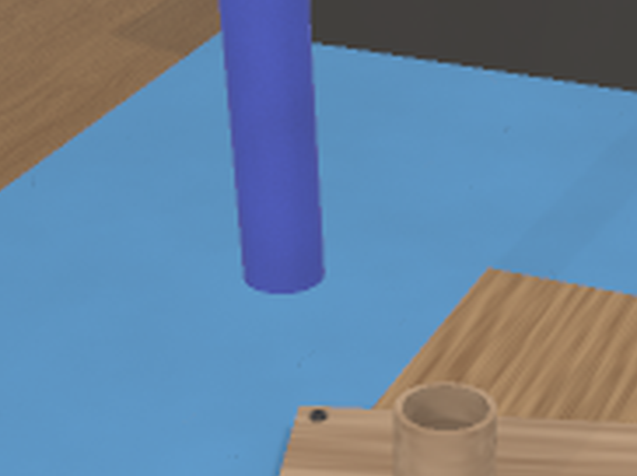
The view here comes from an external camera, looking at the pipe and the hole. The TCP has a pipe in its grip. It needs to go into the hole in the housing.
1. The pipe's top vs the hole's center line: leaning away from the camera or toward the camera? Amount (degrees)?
2.5° toward
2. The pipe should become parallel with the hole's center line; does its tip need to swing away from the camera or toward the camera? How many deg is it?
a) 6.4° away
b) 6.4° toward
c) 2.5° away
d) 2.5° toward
d
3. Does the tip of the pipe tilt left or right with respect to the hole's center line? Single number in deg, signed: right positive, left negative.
1.3
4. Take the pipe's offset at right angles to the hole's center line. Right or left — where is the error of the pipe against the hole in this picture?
Left
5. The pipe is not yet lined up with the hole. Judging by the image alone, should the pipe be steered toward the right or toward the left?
Toward the right
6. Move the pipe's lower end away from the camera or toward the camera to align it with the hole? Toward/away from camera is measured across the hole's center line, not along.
toward
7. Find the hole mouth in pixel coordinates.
(445, 407)
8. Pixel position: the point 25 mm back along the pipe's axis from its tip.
(276, 165)
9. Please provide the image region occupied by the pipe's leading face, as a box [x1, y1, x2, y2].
[243, 254, 324, 294]
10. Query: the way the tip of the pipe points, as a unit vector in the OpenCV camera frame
[-0.01, 0.78, 0.62]
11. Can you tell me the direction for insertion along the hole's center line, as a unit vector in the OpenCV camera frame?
[-0.03, 0.81, 0.58]
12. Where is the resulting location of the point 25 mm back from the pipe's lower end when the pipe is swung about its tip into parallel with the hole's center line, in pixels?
(279, 163)
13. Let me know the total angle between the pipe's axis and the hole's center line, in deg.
2.8
